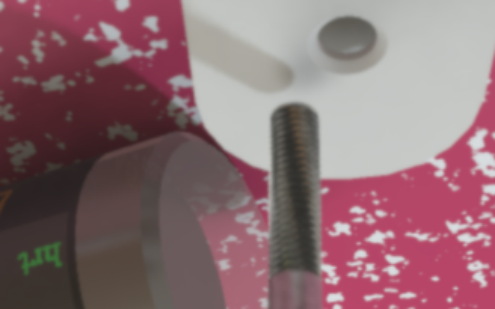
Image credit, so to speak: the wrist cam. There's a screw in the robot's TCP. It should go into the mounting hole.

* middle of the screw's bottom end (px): [294, 117]
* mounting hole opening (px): [347, 46]
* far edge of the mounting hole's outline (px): [347, 67]
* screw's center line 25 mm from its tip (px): [295, 297]
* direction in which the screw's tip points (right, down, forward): [-0.01, -0.88, 0.47]
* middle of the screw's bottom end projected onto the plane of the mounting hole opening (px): [294, 89]
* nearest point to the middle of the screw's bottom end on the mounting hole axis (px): [348, 74]
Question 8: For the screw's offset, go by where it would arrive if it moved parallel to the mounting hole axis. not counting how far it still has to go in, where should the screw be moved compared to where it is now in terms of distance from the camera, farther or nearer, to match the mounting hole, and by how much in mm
nearer, 6.8 mm
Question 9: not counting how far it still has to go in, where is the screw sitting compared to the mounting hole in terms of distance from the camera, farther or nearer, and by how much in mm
farther, 6.8 mm
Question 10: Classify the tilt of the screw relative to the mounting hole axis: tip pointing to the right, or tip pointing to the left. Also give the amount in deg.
right, 1 deg
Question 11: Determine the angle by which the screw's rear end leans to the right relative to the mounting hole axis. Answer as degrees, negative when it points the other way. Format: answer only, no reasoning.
-1
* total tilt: 1 deg
